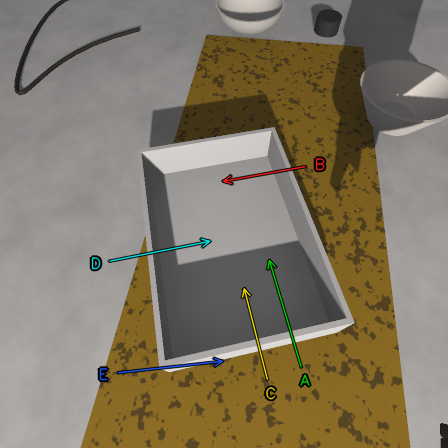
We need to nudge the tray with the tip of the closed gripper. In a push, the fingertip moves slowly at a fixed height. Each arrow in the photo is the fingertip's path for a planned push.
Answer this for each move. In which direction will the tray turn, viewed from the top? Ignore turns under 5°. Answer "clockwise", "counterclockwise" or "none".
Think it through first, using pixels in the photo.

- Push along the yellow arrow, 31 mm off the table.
Center of mass: (228, 237)
Path: (267, 379) to (244, 288)
The line of the push goes through the center of mass.
That leaves almost no lever to turn it.
Answer: none
